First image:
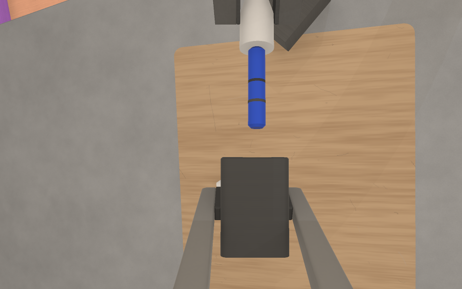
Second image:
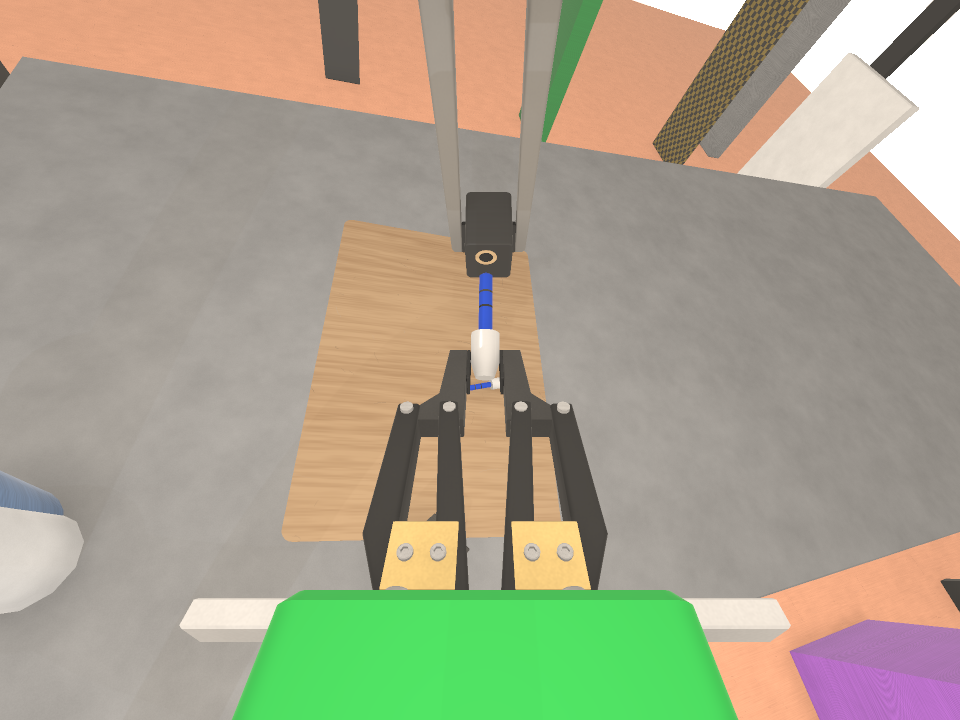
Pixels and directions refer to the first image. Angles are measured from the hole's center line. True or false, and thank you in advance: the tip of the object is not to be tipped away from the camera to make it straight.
False
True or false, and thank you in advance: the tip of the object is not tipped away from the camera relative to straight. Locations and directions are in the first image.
True
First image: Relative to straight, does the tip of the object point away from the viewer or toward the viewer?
toward
